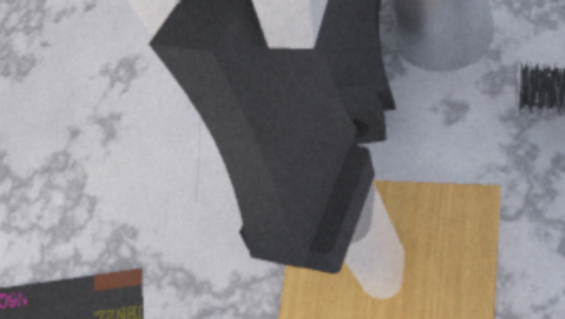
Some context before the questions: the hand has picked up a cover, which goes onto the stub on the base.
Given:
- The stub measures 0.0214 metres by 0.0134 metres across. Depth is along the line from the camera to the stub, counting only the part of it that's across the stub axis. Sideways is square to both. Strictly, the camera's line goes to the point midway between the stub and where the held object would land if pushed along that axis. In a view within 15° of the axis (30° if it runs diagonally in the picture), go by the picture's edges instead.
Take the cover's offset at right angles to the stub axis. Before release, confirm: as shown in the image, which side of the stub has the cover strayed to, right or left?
Left

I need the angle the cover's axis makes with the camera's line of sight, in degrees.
38°

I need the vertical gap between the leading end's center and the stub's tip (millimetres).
12.2 mm

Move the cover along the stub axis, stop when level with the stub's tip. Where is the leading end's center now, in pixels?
(325, 230)

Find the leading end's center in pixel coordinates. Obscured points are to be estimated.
(313, 213)

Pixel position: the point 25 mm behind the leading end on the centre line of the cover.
(290, 150)

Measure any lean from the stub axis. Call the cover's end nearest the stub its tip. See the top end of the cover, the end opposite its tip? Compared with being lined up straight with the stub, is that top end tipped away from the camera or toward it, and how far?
Away from the camera, 11 degrees.

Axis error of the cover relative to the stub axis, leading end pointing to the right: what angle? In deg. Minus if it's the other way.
-8

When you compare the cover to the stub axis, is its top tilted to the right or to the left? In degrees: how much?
right, 8°

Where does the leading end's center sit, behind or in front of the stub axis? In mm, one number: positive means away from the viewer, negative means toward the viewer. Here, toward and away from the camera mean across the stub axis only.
-2.2

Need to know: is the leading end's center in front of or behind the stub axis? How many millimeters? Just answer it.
in front, 2.2 mm

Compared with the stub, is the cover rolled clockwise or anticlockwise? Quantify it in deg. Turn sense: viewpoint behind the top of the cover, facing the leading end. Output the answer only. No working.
clockwise, 8°

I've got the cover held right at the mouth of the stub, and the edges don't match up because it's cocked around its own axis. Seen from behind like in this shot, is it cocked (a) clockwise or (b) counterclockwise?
a

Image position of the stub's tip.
(349, 206)
